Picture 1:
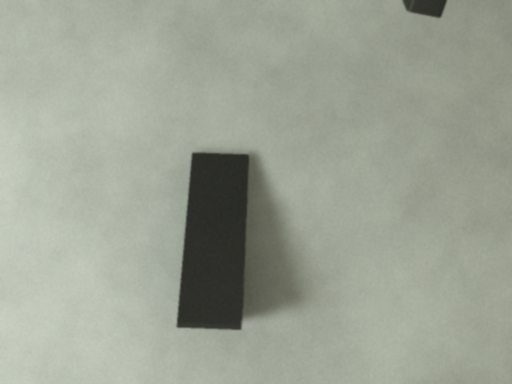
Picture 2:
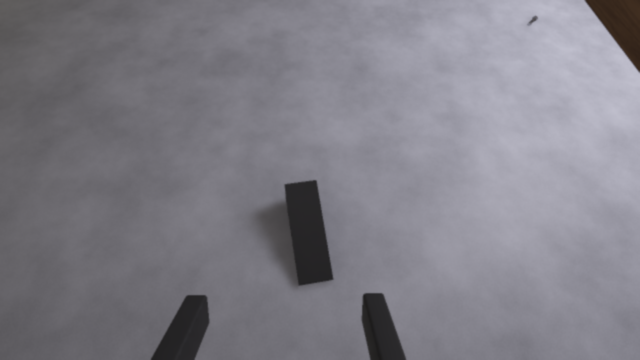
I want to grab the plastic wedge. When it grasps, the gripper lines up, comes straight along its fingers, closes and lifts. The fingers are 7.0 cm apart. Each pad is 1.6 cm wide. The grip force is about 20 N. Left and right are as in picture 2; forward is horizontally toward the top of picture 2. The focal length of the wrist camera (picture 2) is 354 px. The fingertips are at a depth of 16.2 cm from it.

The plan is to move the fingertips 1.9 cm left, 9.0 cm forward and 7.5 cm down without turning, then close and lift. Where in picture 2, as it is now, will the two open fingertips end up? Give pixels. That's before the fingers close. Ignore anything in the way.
(227, 213) and (318, 213)

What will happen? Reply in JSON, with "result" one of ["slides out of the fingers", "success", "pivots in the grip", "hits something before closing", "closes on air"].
{"result": "hits something before closing"}
